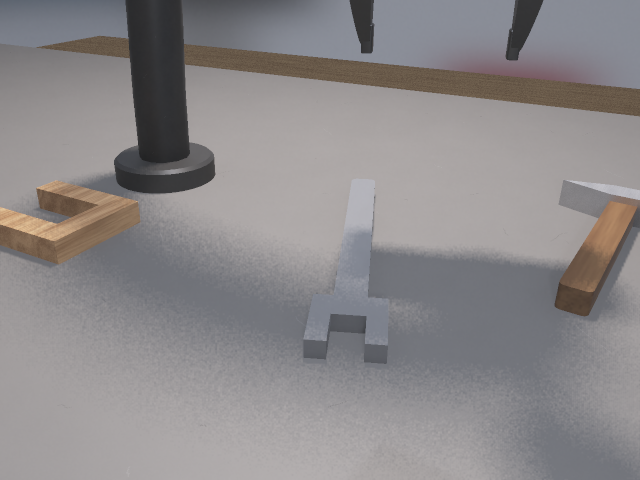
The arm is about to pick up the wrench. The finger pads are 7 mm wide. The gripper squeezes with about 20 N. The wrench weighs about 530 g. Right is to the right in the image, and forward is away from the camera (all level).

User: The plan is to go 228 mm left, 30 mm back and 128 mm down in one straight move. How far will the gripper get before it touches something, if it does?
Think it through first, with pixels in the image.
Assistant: Path of the gripper's tip: (437, 55) to (104, 244)
Height above the table: 133 mm to 6 mm
After 239 mm, a finger hits the U-shaped wooden block at (71, 219).
Answer: About 239 mm
